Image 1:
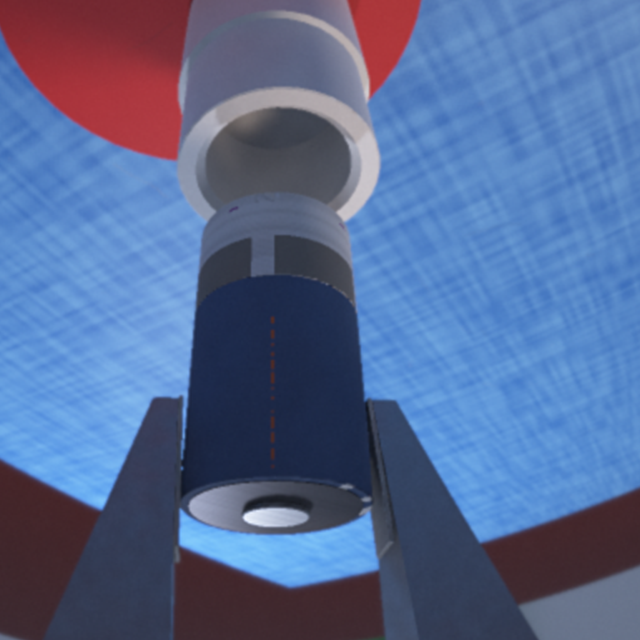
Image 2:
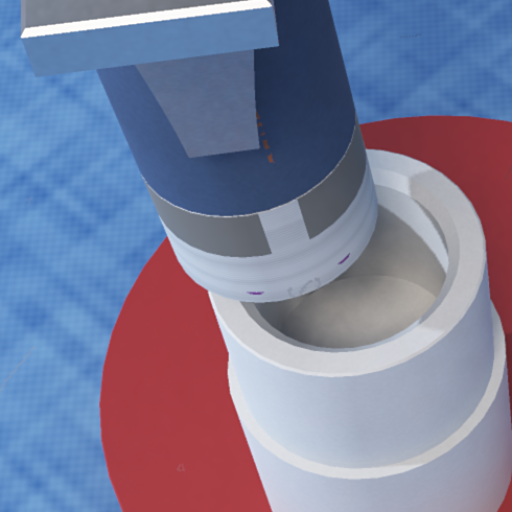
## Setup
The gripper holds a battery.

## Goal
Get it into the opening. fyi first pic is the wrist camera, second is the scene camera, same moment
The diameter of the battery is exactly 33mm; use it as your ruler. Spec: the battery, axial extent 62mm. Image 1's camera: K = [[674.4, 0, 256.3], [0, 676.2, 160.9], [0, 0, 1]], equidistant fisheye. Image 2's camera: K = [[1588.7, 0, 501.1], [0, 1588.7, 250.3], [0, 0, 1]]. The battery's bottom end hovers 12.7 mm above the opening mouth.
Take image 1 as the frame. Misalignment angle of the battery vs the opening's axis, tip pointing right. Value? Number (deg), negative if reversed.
+2
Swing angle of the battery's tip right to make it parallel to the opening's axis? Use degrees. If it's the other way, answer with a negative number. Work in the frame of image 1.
-2
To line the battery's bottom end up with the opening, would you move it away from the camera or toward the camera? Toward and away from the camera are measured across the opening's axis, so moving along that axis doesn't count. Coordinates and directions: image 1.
Toward
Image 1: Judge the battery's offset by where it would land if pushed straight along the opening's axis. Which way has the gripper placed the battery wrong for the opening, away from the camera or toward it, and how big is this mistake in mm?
Away from the camera, 9.6 mm.
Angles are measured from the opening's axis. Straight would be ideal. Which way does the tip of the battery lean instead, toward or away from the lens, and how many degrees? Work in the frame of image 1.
Toward the lens, 2°
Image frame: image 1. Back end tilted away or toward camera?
away
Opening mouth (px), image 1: [278, 173]
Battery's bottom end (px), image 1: [275, 243]
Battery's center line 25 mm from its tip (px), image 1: [276, 338]
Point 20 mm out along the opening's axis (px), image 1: [282, 237]
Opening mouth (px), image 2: [345, 255]
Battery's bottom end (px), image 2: [275, 218]
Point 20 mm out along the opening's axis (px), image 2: [330, 180]
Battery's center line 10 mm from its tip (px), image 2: [261, 178]
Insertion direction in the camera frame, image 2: [0.04, 0.58, 0.81]
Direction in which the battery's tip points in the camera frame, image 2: [0.09, 0.60, 0.80]
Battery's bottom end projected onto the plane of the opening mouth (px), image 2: [287, 264]
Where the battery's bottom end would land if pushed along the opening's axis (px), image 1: [273, 204]
